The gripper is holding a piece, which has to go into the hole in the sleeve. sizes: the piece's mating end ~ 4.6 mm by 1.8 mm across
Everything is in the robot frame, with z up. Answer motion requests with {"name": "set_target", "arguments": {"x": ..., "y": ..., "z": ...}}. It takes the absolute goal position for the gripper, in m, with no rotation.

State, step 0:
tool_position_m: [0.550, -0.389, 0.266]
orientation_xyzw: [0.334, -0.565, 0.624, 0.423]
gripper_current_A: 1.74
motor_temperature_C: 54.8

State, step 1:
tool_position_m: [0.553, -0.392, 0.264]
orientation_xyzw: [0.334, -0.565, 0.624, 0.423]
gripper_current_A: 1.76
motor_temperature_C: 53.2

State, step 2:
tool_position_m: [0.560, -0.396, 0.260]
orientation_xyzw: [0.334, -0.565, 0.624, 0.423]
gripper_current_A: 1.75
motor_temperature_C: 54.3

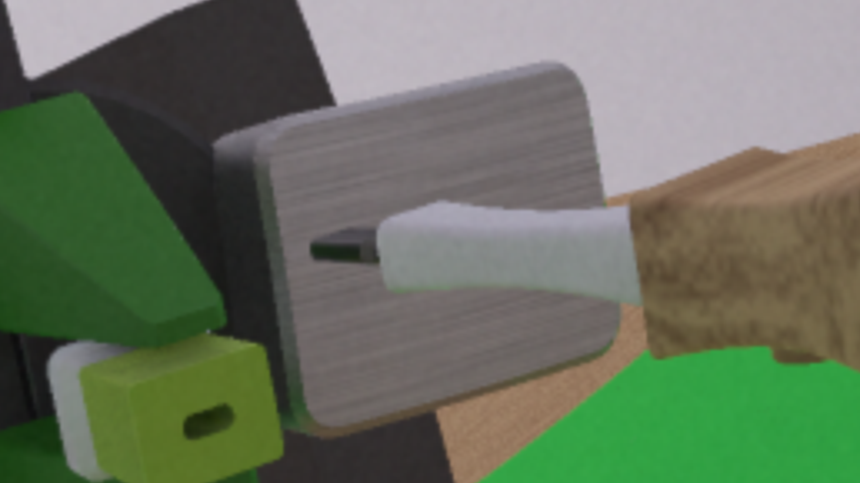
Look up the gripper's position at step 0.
[0.550, -0.389, 0.266]
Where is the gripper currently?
[0.560, -0.396, 0.260]
